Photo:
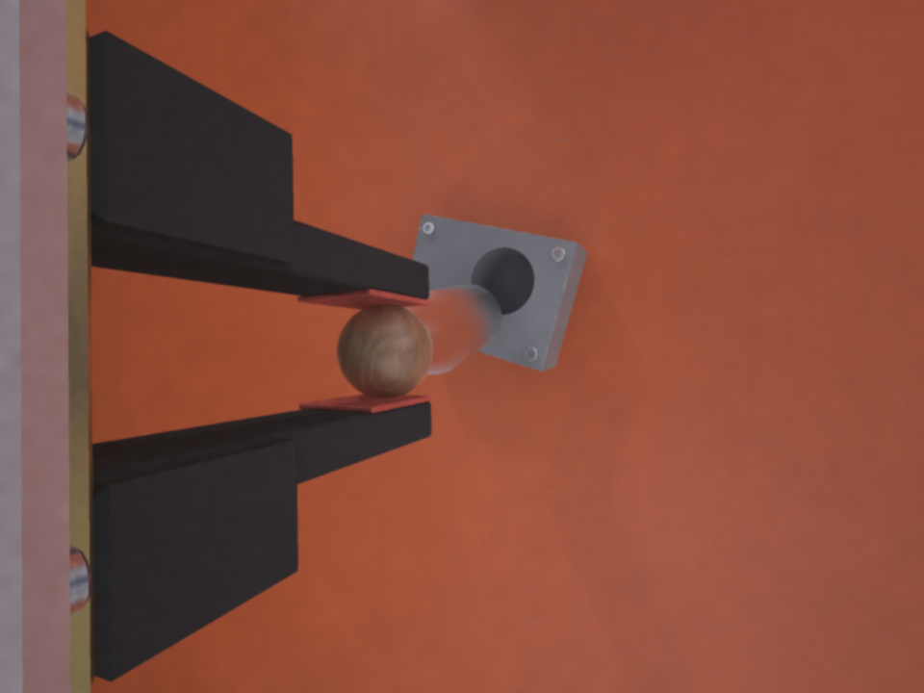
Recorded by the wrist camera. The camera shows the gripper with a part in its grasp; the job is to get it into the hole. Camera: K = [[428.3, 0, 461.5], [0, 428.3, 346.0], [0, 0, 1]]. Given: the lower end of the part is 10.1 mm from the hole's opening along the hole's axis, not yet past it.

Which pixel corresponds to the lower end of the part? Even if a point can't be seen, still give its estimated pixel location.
[470, 317]

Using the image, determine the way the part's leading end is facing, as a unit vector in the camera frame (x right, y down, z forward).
[0.32, -0.18, 0.93]

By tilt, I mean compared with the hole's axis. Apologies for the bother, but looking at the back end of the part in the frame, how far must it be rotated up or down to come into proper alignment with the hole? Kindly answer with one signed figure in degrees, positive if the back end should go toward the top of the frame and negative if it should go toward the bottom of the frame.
+7°

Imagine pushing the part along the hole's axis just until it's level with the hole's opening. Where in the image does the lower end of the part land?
[480, 317]

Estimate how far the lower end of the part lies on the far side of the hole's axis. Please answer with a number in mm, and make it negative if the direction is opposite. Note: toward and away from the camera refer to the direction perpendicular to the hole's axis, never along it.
5.9

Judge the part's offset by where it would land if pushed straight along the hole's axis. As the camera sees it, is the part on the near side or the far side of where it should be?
the far side

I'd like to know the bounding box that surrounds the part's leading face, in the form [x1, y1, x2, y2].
[441, 286, 500, 347]

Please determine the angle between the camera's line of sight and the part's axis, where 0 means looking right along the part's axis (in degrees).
19°

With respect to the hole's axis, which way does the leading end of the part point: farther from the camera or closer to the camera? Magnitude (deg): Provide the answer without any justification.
farther, 7°

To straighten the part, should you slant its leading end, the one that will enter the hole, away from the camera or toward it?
toward

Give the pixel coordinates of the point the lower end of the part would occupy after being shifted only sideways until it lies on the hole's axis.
[492, 278]

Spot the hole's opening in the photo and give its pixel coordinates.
[501, 281]

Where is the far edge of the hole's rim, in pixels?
[471, 276]

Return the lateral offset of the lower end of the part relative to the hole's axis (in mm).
16.4 mm
